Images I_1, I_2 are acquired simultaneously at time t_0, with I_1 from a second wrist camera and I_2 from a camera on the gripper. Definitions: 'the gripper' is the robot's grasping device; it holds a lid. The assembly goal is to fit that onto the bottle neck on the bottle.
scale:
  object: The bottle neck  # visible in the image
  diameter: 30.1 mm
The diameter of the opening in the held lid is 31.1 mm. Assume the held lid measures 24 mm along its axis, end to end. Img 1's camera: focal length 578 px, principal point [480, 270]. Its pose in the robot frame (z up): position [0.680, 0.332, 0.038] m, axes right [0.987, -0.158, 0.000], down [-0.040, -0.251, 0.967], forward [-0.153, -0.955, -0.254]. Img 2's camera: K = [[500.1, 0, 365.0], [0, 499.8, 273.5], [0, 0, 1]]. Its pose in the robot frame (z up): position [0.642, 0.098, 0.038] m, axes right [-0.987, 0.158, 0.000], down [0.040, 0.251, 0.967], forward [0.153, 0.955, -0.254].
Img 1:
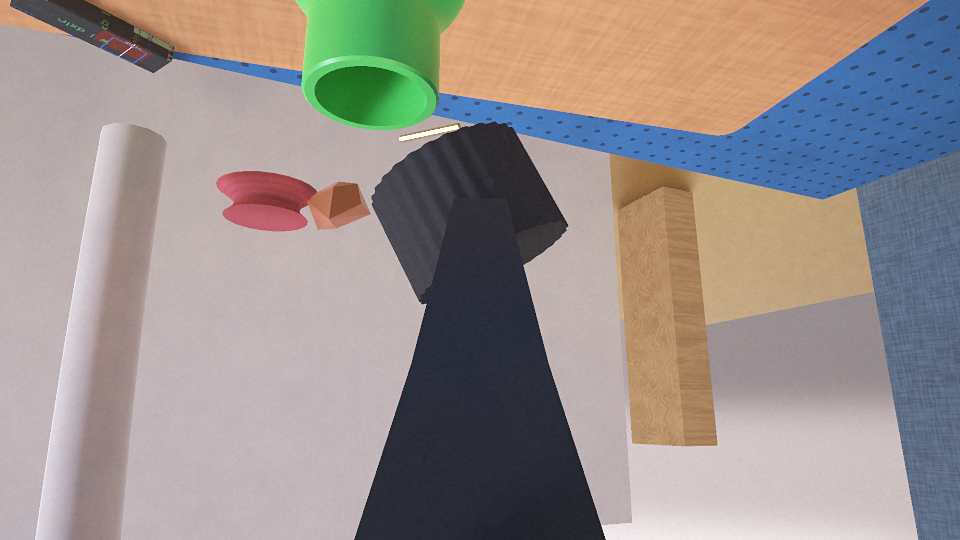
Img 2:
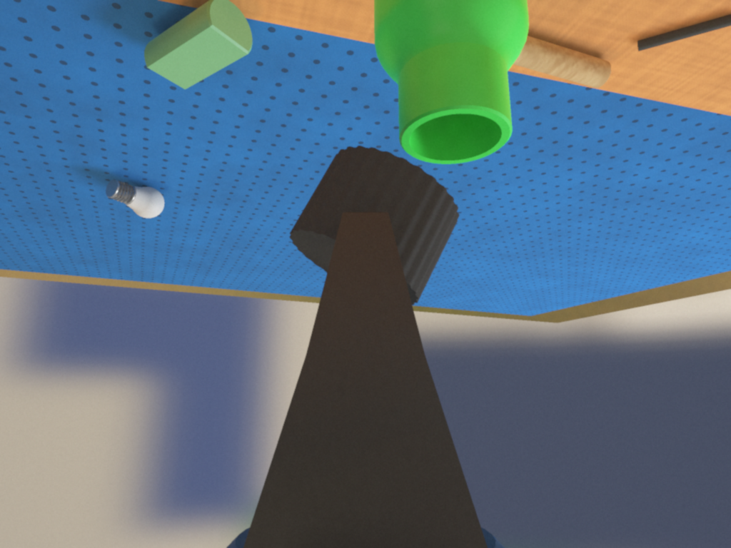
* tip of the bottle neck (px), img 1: [371, 98]
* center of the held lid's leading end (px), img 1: [445, 172]
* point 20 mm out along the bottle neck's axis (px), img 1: [367, 181]
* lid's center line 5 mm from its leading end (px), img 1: [455, 191]
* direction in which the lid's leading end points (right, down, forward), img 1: [-0.45, -0.87, 0.20]
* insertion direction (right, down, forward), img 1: [0.00, -0.97, 0.25]
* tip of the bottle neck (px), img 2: [454, 139]
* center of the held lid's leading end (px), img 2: [395, 191]
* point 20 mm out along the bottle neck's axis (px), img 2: [458, 208]
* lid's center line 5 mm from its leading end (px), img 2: [386, 207]
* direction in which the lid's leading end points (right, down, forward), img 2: [0.45, -0.86, 0.25]
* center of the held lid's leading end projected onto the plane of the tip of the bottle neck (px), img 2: [394, 133]
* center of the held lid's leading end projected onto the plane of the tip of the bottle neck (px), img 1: [446, 105]

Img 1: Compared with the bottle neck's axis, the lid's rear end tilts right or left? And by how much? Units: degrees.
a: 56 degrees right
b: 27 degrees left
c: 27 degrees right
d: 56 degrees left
c

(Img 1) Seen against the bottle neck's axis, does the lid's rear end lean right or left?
right

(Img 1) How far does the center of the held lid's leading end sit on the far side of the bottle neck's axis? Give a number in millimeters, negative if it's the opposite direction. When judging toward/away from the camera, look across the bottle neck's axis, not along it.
1

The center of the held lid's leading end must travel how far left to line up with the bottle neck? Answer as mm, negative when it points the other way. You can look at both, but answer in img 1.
17
